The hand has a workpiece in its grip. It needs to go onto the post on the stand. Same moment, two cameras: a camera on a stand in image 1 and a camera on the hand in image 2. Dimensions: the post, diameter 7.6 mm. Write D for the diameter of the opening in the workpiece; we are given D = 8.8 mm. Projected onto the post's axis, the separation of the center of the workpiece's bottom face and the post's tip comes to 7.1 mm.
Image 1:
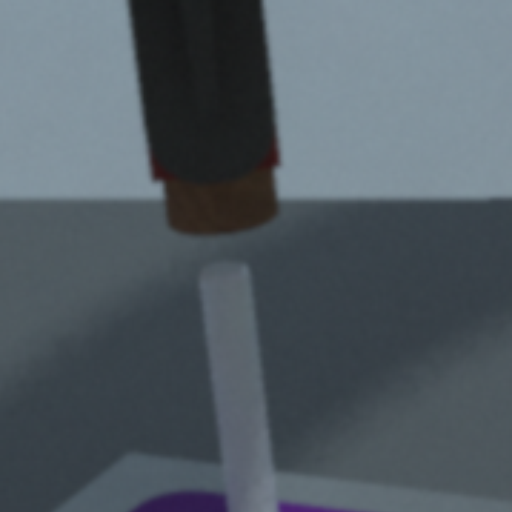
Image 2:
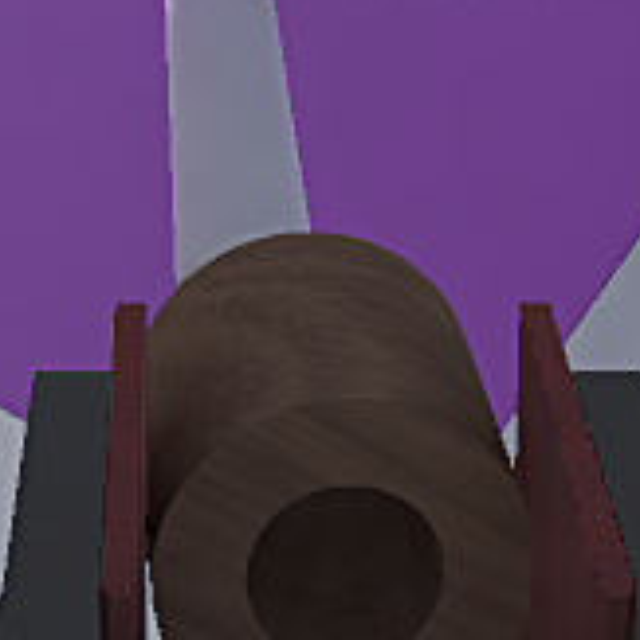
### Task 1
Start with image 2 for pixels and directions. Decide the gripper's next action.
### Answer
Swing the workpiece's back end 3° to the left, pivoting on its leading end. Shift the workpiece 2 mm to the left and 1 mm nearer to the camera. Then push it straight on.
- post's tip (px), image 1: (223, 268)
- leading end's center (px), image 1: (223, 218)
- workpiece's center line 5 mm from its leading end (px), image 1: (219, 187)
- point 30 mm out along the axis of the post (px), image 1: (200, 80)
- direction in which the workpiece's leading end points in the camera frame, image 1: [0.10, 0.95, 0.28]
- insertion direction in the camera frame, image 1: [0.10, 0.94, 0.32]
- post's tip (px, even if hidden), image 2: (248, 305)
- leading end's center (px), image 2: (302, 386)
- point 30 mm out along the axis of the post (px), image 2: (280, 634)
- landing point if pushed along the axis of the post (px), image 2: (293, 320)
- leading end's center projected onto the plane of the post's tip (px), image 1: (228, 262)
